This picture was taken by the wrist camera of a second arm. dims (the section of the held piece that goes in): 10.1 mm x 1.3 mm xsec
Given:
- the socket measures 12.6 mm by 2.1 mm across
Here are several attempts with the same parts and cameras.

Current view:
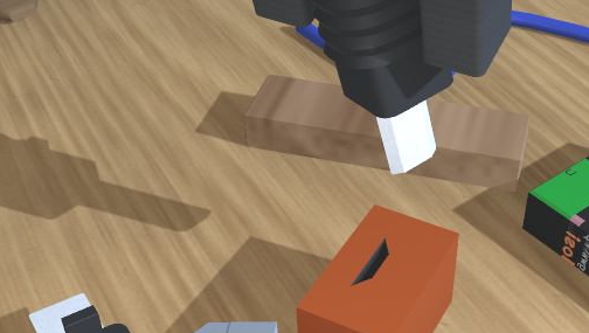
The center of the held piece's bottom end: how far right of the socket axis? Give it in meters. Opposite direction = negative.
0.007
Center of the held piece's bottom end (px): (416, 163)
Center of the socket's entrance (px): (374, 263)
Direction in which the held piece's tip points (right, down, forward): [0.20, 0.77, 0.61]

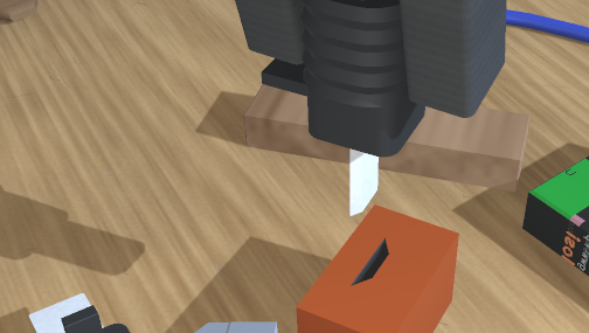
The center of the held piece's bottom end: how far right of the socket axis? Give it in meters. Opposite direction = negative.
-0.002
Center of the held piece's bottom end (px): (366, 200)
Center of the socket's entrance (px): (374, 263)
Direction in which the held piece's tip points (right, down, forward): [-0.03, 0.76, 0.65]

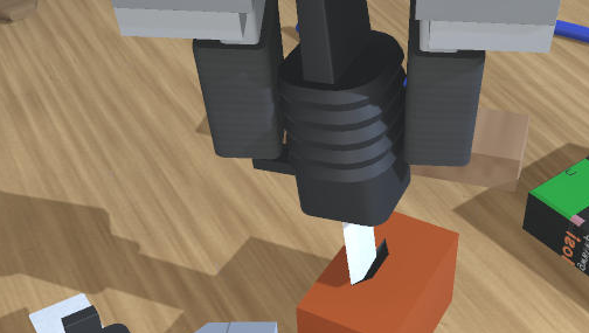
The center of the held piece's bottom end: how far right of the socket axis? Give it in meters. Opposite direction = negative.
-0.001
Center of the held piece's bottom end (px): (366, 267)
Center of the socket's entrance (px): (374, 263)
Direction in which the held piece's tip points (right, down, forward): [0.07, 0.79, 0.61]
